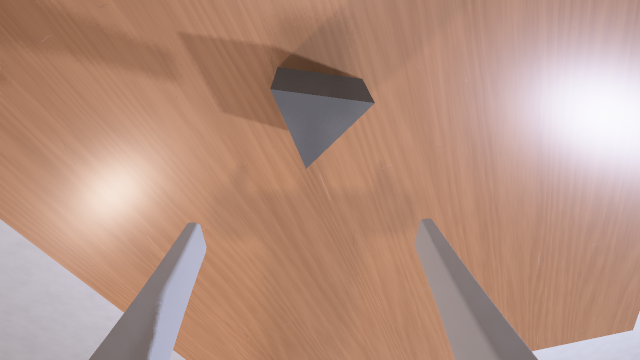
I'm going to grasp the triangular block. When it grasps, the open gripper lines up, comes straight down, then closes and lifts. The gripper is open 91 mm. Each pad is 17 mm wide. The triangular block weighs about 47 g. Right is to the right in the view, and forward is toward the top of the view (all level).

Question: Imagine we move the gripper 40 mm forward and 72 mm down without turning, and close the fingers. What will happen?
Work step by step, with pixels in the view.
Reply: Open fingertips: [224, 87] and [391, 87]
Their height above the table: 29 mm
Way in: clear.
The fingers overlap it by 15 mm from their tips.
Width at the pads: 53 mm
Once gripped, the pads press on it head-on.
Weight: about 47 g
Center of mass: [316, 107], 13 mm horizontally from the middle of where it's gripped
The pads can hold that.
Answer: It's held firmly, and lifts cleanly.
